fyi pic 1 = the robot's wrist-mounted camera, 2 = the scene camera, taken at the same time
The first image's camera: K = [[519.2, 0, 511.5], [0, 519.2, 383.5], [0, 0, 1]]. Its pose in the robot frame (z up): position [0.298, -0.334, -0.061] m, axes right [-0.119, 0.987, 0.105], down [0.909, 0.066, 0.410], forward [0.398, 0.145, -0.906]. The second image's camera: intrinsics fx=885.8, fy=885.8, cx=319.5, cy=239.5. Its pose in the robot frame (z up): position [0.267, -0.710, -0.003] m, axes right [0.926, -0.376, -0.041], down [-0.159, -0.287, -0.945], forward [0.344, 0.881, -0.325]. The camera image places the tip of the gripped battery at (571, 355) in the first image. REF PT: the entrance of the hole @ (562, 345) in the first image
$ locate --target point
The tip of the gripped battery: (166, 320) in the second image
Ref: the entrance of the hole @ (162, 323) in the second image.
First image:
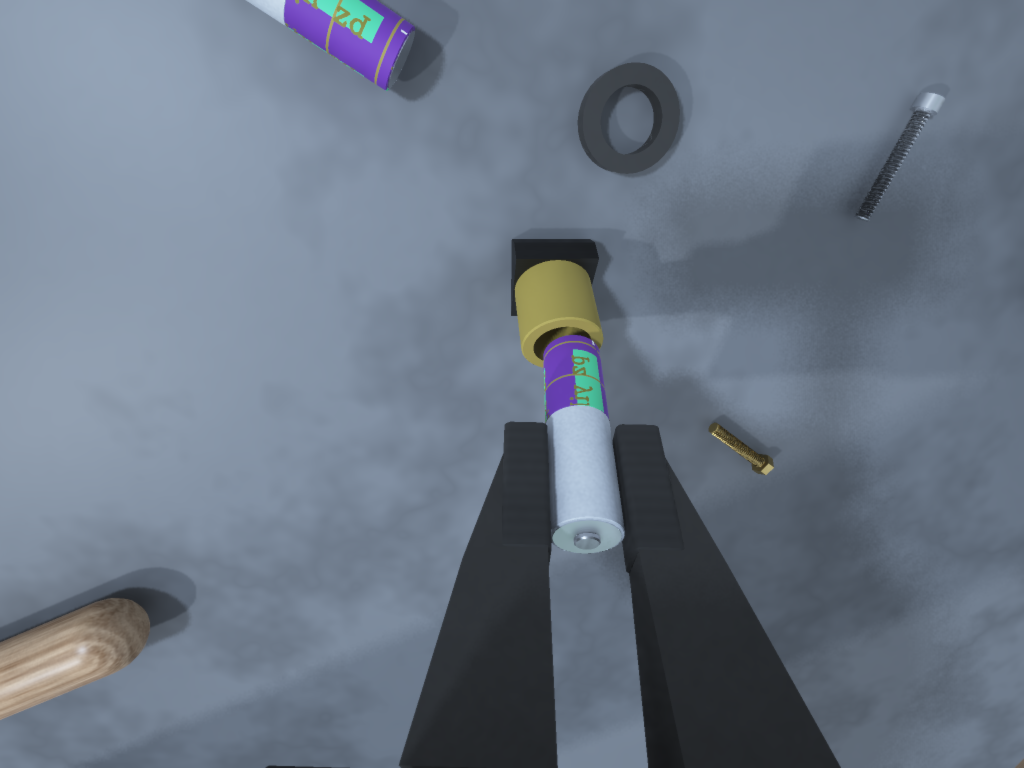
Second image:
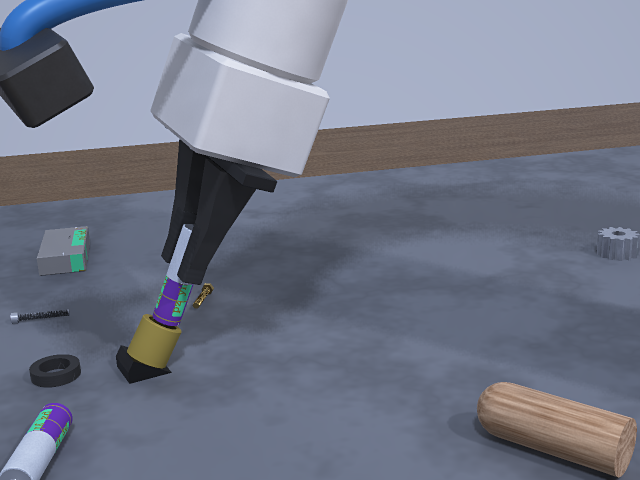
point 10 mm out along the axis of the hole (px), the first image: (568, 378)
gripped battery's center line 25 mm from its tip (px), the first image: (577, 432)
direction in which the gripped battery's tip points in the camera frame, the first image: [0.02, -0.72, 0.69]
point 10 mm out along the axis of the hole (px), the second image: (171, 304)
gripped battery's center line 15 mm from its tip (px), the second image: (175, 293)
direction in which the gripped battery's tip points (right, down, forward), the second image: [-0.35, 0.91, 0.23]
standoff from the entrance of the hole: 1.4 mm
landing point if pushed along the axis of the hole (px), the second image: (164, 322)
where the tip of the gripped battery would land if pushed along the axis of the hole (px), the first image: (570, 350)
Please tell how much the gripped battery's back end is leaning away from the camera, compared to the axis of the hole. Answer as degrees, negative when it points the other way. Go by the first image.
-11
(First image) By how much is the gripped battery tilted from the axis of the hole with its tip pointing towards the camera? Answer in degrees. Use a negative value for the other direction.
-11
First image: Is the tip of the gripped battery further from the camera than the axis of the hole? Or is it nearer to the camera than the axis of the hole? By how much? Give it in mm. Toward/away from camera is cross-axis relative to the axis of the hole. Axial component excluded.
further, 2.7 mm
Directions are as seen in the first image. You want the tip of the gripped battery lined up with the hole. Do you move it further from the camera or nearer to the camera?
nearer
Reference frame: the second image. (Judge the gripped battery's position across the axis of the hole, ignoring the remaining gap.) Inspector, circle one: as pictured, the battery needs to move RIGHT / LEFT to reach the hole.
Left
